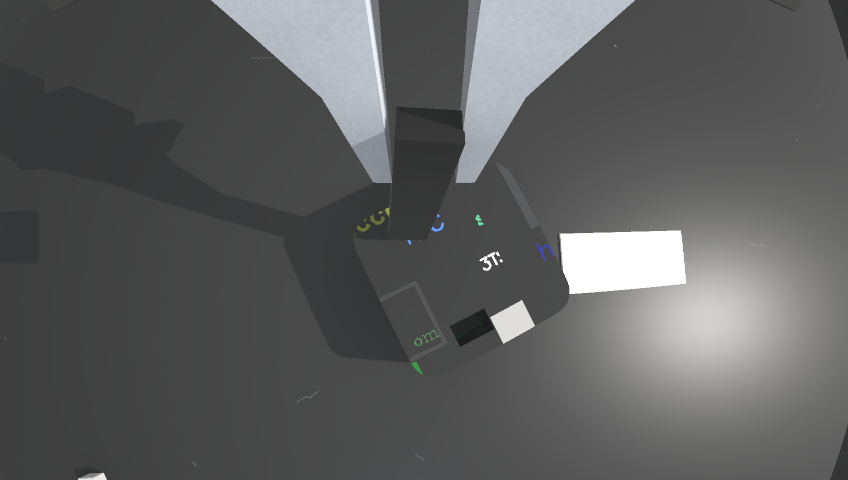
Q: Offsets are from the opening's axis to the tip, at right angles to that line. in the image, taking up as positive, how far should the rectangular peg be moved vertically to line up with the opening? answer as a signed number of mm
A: -34.2 mm
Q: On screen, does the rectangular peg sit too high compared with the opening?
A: Yes
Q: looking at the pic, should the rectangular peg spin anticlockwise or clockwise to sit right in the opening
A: anticlockwise
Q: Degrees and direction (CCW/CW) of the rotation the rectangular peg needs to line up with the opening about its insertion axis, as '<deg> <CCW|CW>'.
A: 27 CCW
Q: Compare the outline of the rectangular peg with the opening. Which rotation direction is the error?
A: Clockwise
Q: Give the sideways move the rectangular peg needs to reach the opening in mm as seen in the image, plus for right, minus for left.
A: +23.1 mm
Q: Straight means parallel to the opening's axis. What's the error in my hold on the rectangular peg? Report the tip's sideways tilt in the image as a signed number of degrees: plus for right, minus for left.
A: -4°
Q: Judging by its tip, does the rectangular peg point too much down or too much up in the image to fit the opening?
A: down
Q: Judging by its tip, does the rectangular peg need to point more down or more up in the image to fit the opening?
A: up
